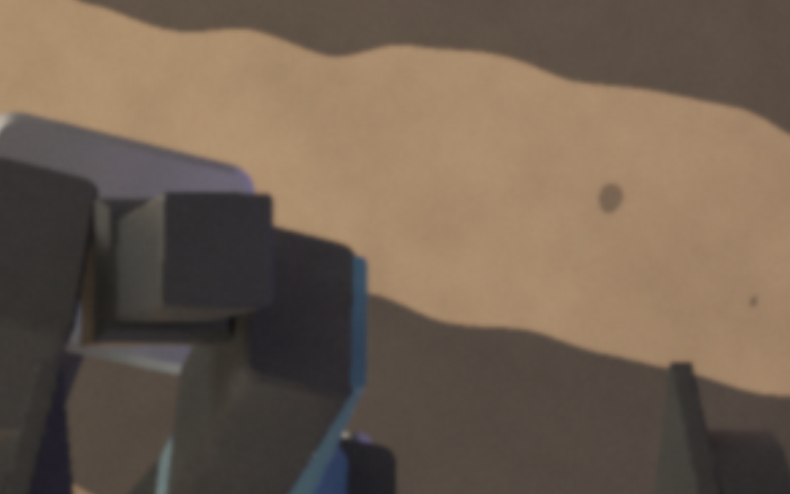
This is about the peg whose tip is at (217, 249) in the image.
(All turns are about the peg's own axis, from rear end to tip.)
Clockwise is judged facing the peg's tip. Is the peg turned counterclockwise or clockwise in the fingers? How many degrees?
13° counterclockwise
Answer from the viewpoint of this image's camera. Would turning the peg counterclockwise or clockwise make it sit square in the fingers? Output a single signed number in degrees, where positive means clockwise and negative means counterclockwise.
13
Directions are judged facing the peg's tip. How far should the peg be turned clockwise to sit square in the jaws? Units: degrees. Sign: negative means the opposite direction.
13
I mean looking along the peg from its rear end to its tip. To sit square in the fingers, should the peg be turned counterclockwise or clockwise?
Counterclockwise
